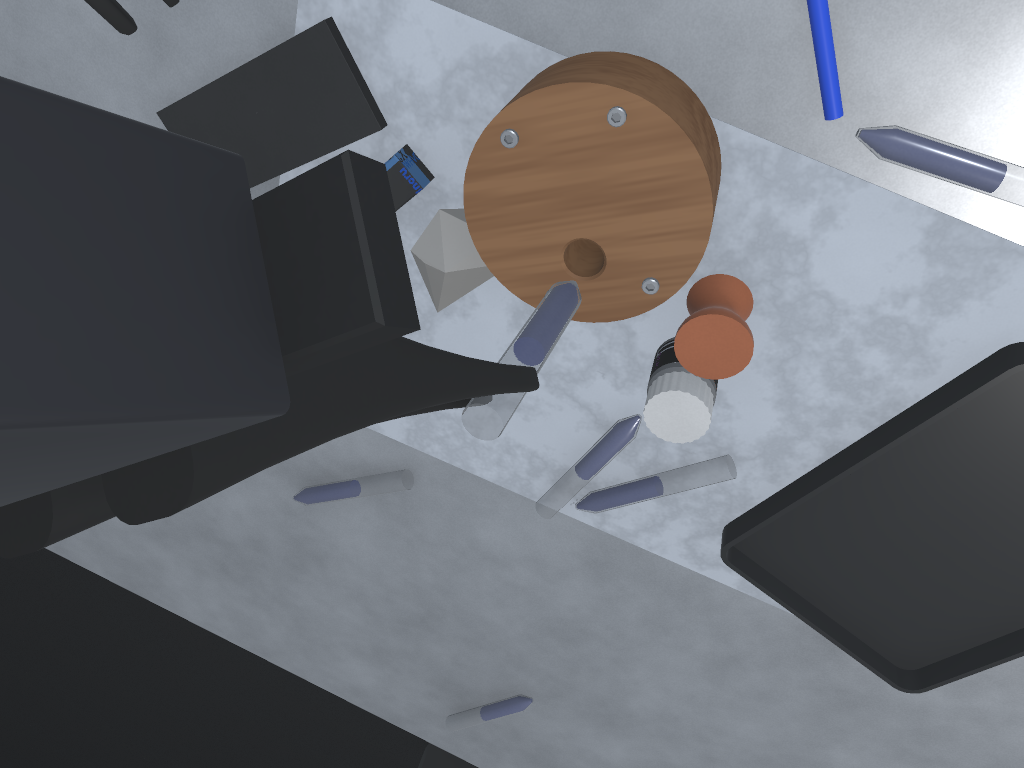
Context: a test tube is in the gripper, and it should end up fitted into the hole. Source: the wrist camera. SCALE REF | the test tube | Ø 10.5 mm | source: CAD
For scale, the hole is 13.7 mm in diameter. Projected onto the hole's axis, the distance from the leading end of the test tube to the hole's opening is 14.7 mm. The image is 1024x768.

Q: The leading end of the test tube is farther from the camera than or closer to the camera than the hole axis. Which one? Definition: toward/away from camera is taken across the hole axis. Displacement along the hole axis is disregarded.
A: Farther

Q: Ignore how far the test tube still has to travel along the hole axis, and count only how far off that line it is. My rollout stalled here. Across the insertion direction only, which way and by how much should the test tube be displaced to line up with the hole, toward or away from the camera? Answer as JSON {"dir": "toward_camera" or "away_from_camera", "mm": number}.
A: {"dir": "toward_camera", "mm": 1.2}

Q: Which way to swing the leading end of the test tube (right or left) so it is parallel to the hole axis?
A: Left

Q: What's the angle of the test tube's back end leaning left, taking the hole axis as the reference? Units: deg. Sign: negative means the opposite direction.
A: 4

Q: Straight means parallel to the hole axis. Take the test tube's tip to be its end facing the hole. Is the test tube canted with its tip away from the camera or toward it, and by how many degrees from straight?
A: Tip away from the camera, 2°

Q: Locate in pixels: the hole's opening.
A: [583, 259]

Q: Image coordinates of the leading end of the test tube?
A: [573, 284]

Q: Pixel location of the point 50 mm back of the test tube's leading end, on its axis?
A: [521, 363]

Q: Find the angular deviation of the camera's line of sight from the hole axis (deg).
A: 29°

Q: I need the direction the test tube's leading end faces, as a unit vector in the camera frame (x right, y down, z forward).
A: [0.34, -0.52, 0.79]

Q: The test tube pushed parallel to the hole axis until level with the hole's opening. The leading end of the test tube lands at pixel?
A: [583, 263]
